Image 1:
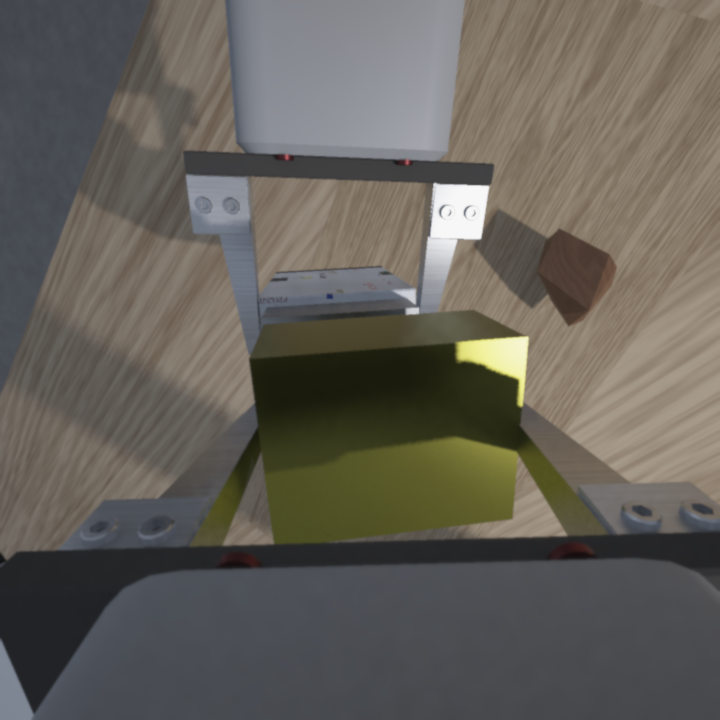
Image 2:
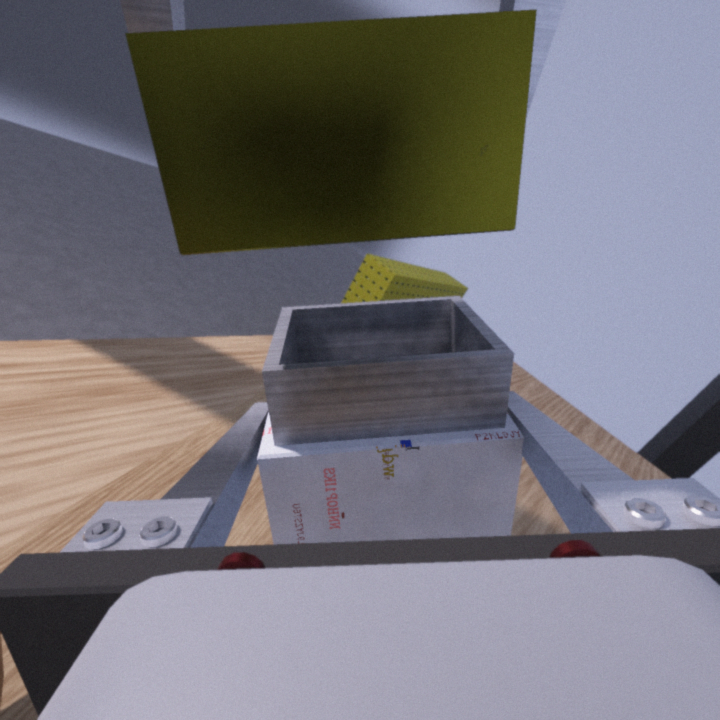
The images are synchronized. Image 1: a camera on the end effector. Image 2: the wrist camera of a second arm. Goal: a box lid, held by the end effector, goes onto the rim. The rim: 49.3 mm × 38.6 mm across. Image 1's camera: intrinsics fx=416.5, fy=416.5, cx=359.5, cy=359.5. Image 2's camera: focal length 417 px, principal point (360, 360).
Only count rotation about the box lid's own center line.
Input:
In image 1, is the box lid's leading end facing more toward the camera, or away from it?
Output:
away
